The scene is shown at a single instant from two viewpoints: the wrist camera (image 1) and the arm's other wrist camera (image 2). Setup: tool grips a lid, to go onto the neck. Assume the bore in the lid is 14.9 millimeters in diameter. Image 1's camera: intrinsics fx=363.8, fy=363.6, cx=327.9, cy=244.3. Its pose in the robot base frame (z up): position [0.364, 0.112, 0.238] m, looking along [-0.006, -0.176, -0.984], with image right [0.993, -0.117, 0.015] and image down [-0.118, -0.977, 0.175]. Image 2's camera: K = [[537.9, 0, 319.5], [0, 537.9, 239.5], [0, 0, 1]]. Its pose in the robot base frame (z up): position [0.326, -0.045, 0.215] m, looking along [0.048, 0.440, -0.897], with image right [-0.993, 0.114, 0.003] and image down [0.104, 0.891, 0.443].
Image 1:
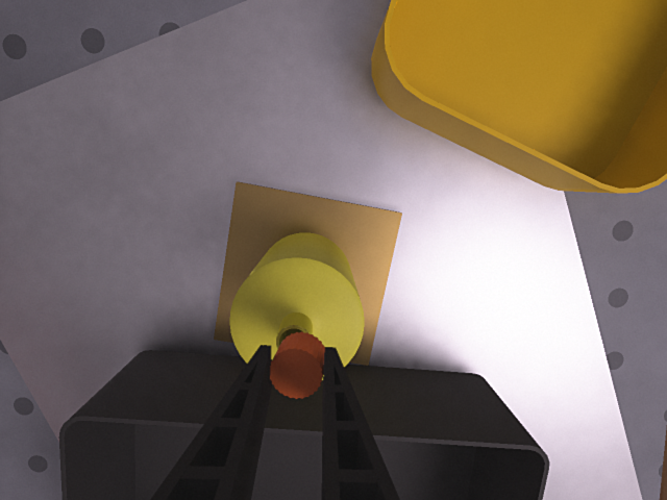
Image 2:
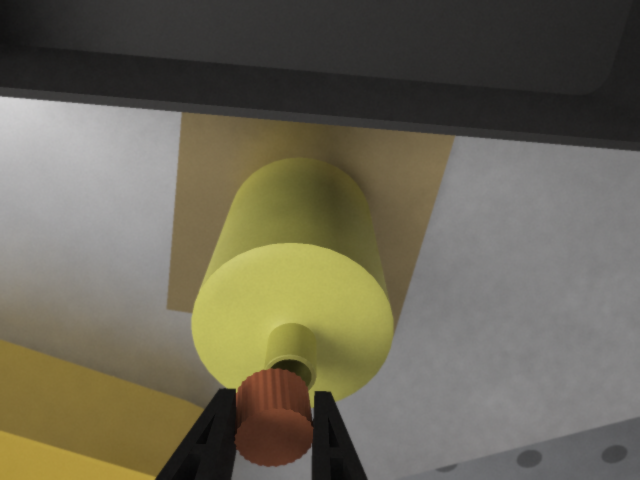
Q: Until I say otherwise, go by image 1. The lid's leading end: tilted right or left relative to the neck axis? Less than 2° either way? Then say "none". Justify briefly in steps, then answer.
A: Leading end at [302, 355]
10 mm back along its center line: [297, 368]
If it were straight, that would be at [300, 368]
The difference has a component of 3.3 px left
At about 2.87 px/mm, that's 3.3 / 2.87 = 1.1 mm
Its tail end leans asin(1.1 / 10) = 6° that way, so its leading end points right
So: Right

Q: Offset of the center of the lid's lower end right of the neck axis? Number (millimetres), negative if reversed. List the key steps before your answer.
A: Leading end at [302, 355], neck at [293, 342]
Gap along the axis ≈ 8.8 mm
Pushed straight on, it lands at [303, 344]
Its miss has a component of 10.1 px right
Scale that way ≈ 2.5 px/mm
Offset = 10.1 / 2.5 = 4.0 mm
So: 4.0

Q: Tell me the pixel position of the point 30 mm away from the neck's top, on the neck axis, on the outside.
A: [286, 383]

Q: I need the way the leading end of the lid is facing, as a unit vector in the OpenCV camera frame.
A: [0.10, -0.17, 0.98]

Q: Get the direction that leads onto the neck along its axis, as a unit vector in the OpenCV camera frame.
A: [-0.01, -0.18, 0.98]

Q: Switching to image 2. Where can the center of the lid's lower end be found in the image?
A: [272, 397]

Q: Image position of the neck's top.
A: [289, 376]

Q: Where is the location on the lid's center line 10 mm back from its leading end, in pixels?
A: [274, 426]

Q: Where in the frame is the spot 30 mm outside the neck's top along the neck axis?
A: [283, 468]

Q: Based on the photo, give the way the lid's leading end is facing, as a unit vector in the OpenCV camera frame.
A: [-0.12, -0.44, 0.89]

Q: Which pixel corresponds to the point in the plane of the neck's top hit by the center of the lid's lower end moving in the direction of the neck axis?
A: [274, 373]

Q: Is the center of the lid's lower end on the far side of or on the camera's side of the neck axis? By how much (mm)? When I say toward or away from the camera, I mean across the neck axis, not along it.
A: 0.6 mm to the camera's side
